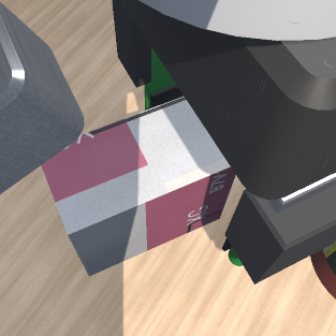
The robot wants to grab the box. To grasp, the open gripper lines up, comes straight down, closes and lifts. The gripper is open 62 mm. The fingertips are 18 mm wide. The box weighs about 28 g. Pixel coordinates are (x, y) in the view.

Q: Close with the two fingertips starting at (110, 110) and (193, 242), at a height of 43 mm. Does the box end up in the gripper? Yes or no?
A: Yes
